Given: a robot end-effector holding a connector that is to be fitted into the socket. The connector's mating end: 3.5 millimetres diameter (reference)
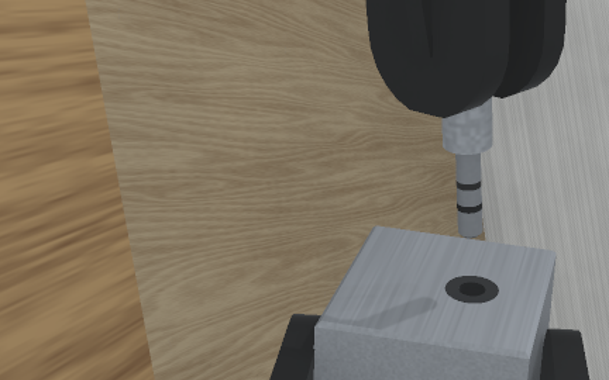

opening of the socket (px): (471, 289)
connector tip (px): (470, 234)
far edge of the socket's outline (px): (472, 282)
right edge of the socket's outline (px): (485, 290)
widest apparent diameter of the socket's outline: 27 px
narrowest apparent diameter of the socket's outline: 14 px
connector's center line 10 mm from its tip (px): (468, 170)
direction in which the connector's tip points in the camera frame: [0.01, 0.94, 0.33]
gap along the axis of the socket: 8 mm
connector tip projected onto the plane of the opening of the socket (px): (466, 286)
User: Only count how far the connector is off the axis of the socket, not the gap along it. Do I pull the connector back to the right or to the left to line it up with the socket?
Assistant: right
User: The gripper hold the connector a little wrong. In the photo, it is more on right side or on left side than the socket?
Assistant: Left side
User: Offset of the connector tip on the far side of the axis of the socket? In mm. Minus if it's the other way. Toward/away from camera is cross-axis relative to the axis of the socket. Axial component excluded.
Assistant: 1
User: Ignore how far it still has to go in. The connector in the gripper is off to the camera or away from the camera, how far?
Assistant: Away from the camera, 1 mm.
